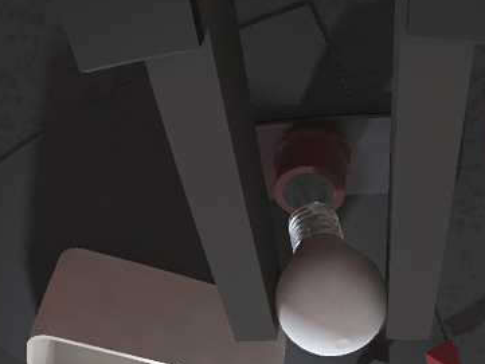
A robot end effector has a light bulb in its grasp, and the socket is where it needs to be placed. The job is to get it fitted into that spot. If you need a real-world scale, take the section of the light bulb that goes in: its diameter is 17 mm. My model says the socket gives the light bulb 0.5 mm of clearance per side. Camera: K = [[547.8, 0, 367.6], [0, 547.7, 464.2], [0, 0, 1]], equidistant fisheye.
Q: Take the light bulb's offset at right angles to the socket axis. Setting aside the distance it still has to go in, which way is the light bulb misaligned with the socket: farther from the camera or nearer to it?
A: Farther
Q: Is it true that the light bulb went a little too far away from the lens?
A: Yes
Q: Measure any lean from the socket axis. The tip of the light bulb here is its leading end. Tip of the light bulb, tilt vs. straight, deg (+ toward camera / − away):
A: -2°
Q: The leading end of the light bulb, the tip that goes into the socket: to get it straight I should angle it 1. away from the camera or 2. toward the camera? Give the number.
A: 2
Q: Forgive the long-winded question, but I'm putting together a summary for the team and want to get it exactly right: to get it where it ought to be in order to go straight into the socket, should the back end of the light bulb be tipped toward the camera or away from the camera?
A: Away
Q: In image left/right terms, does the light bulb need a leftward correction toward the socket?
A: Yes
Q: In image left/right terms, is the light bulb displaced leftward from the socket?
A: No
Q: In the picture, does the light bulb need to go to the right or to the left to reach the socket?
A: It needs to go to the left.
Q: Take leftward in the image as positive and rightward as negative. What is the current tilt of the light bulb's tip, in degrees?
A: 12°
